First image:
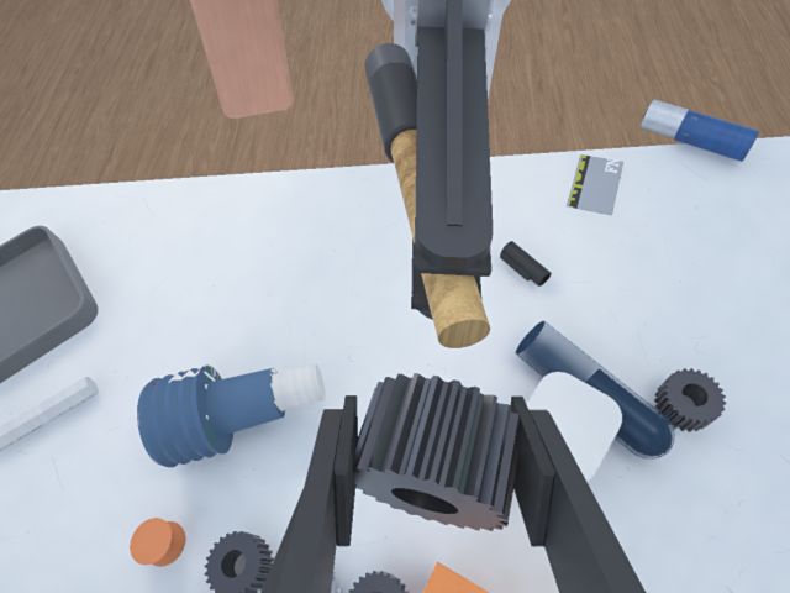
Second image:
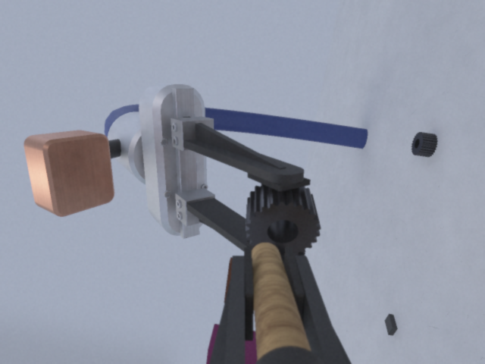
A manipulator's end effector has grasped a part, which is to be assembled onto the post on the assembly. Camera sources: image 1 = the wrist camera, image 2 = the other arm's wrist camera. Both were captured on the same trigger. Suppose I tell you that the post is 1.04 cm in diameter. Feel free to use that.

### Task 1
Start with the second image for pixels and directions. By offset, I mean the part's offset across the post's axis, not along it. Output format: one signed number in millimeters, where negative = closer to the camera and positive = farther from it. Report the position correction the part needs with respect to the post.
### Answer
3

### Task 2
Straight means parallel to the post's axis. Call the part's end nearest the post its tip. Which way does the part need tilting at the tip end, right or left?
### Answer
Right

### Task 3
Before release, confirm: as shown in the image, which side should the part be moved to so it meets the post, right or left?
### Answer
Left

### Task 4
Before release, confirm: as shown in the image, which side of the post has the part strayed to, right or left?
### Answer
Right

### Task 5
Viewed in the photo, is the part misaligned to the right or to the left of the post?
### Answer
Right

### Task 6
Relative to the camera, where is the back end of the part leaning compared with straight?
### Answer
Toward the camera

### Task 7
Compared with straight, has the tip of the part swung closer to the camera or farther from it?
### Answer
farther

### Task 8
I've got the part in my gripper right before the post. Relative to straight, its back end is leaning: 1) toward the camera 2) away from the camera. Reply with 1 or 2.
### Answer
1
